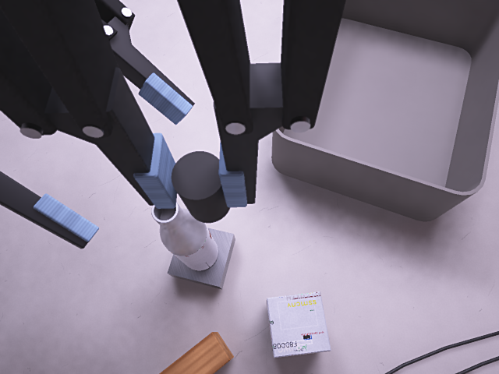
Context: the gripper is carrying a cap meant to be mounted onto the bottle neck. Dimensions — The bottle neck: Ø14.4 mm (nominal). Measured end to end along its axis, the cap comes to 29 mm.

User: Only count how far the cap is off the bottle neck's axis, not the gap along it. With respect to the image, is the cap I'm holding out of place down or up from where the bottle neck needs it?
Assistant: down
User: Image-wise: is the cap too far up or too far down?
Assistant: Too far down
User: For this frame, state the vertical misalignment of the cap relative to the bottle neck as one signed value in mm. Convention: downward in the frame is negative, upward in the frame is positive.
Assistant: -6.5 mm
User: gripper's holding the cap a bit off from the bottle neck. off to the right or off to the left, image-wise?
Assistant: to the right
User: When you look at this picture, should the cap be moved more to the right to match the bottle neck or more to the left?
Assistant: left
